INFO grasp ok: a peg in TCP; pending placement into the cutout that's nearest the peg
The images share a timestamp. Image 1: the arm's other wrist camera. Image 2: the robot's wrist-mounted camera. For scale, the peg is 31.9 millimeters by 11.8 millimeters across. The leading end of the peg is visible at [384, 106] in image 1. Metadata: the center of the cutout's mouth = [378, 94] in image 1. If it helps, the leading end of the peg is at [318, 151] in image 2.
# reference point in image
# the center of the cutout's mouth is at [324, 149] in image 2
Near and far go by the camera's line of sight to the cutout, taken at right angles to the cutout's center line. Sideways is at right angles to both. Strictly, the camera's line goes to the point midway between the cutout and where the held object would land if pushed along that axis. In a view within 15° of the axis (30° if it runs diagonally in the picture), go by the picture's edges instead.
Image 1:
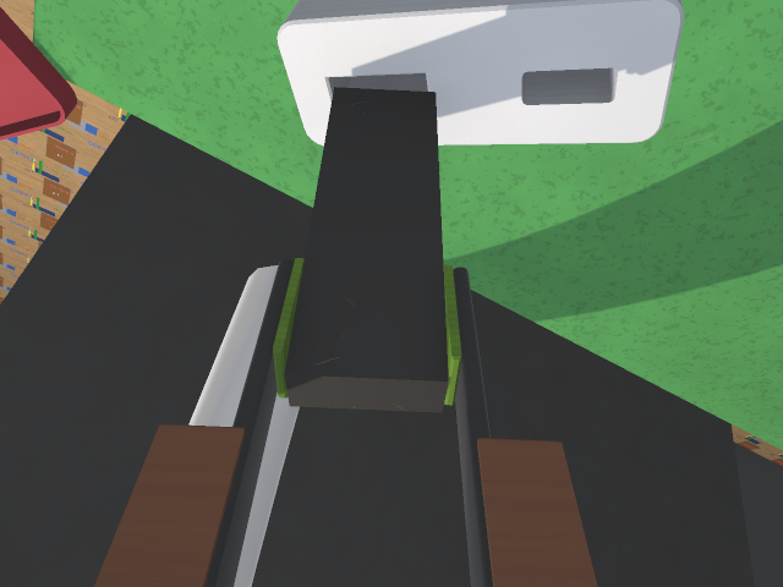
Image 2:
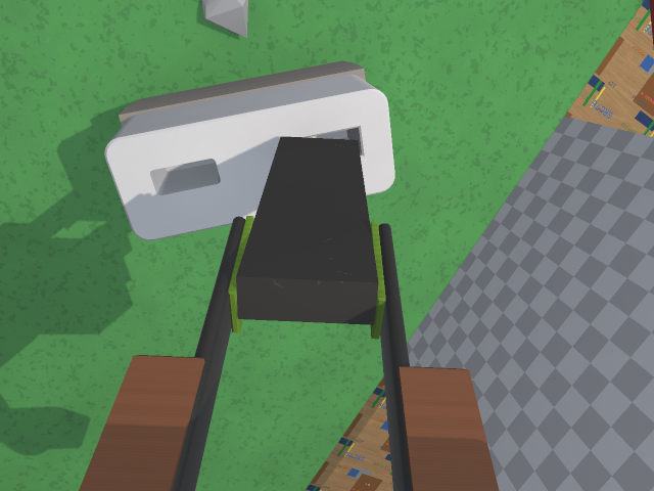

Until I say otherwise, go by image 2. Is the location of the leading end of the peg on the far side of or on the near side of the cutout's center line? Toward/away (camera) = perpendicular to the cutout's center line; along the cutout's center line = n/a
near side

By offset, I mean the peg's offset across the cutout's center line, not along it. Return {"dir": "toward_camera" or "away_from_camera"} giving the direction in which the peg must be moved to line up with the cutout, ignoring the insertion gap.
{"dir": "away_from_camera"}

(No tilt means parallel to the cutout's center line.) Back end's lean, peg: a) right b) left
b

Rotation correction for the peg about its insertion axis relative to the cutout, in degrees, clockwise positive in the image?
-11.4
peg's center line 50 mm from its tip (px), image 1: [378, 208]
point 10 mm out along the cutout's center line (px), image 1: [372, 111]
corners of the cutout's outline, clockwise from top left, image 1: [327, 78], [425, 74], [429, 109], [336, 112]
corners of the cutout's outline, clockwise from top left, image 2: [283, 142], [359, 127], [362, 155], [289, 170]
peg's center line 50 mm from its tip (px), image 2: [314, 200]
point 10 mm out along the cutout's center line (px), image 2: [327, 155]
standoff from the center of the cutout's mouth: 6 mm
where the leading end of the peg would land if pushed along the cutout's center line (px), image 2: [316, 148]
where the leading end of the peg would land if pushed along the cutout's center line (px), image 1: [388, 96]
